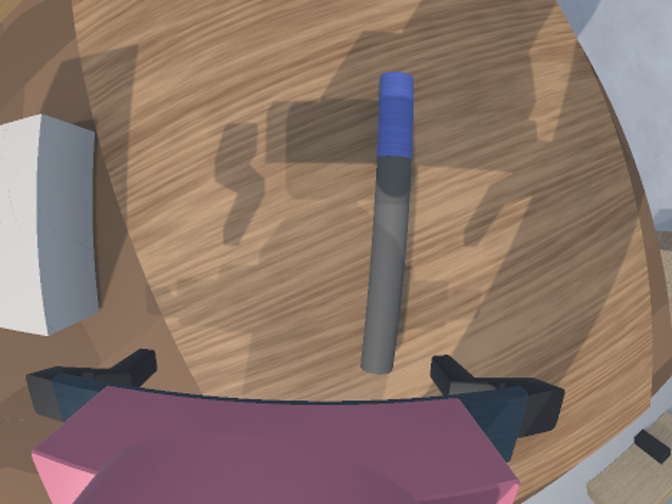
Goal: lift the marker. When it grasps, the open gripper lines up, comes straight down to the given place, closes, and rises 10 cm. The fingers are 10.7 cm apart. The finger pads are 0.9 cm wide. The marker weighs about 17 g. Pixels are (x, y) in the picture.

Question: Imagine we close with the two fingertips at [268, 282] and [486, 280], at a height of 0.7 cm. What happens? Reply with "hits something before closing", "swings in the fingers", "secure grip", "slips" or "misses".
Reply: secure grip
